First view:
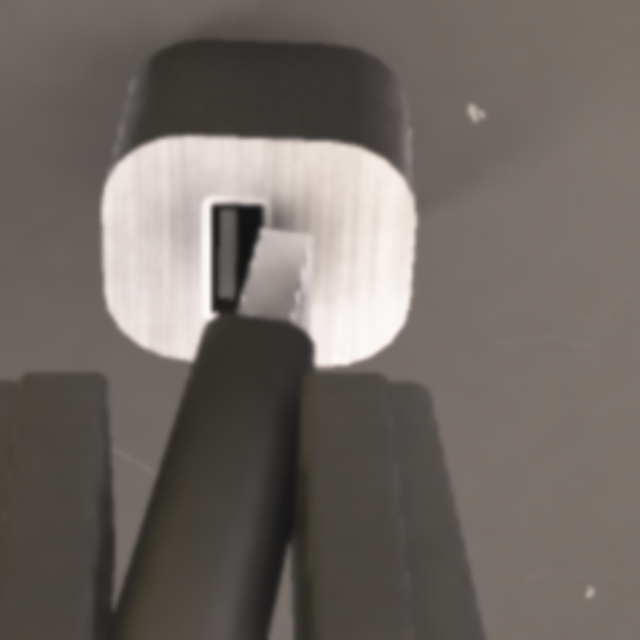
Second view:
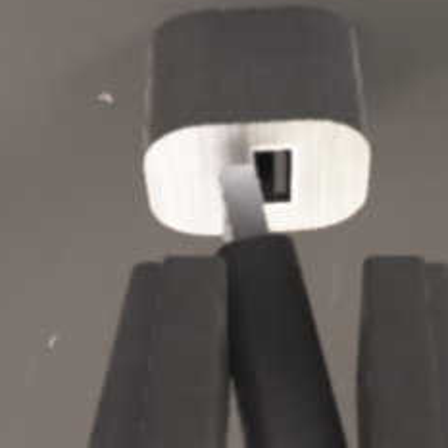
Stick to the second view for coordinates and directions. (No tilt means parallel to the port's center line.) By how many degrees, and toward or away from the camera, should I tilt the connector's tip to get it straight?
8 degrees, toward the camera.
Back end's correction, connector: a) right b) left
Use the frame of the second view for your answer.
b
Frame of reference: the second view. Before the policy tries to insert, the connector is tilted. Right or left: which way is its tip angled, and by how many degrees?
Left, 8 degrees
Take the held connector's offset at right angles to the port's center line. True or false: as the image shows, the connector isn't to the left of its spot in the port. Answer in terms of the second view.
False
